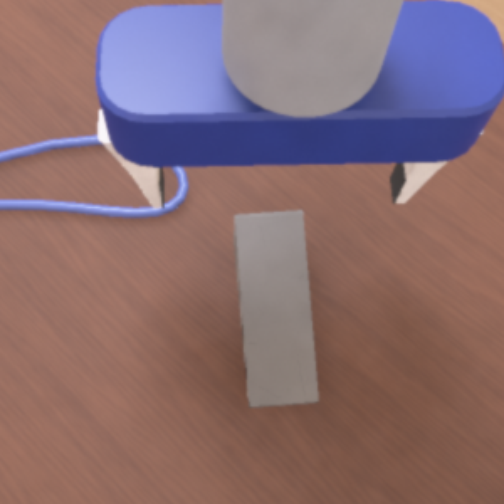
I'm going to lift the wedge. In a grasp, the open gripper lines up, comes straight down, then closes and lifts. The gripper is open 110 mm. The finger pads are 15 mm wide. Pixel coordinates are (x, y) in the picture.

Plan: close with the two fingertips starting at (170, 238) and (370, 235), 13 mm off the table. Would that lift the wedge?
Yes
